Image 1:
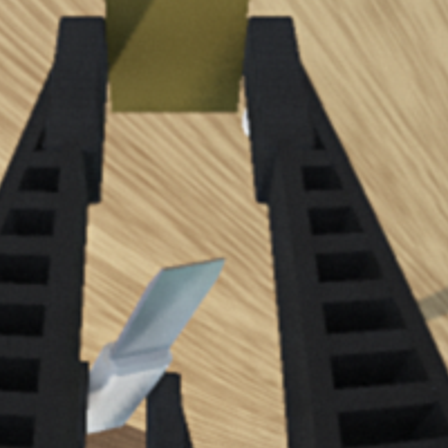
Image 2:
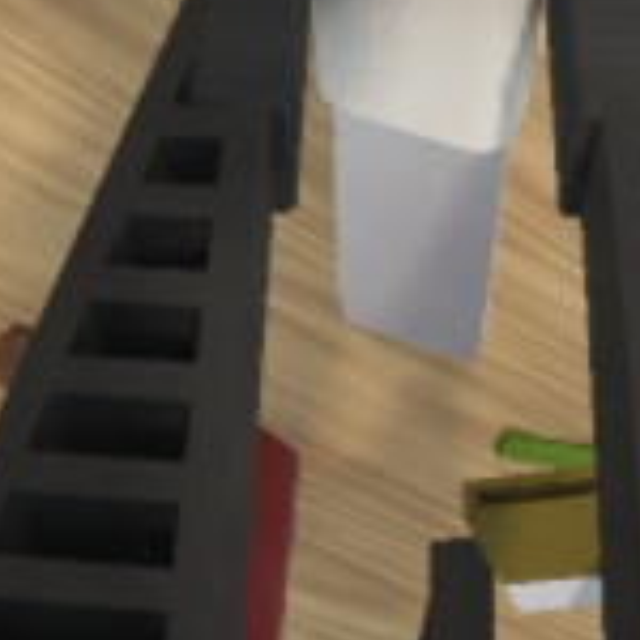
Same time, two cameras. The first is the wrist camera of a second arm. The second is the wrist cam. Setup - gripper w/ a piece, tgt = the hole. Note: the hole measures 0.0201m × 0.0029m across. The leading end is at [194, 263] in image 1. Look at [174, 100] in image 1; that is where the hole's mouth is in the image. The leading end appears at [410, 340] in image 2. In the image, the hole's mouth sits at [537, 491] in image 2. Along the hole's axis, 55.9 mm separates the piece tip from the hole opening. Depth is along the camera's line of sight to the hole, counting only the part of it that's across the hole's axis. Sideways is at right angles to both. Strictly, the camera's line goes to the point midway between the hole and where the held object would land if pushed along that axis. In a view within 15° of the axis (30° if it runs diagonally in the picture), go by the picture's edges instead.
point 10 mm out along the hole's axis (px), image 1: [173, 134]
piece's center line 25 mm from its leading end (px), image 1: [164, 311]
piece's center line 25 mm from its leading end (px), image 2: [415, 235]
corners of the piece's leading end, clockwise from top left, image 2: [349, 315], [474, 358], [472, 364], [346, 321]
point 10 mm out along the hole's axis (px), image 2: [524, 465]
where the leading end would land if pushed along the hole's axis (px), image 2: [501, 509]
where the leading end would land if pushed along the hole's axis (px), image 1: [204, 109]

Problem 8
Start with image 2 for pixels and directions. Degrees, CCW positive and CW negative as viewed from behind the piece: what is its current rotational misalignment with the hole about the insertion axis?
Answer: -20.6°

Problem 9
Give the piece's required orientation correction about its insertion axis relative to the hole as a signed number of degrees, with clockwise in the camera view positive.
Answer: -20.6°

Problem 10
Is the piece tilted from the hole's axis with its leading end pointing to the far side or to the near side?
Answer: far side

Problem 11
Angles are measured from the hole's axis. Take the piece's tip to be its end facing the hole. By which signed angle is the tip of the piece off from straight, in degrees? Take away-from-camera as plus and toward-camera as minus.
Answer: +7.9°

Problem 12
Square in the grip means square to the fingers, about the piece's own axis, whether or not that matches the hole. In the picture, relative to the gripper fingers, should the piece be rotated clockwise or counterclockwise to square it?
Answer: It should be rotated counterclockwise.

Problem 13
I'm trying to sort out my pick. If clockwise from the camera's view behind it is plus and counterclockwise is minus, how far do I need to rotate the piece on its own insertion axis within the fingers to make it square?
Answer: -20.6°
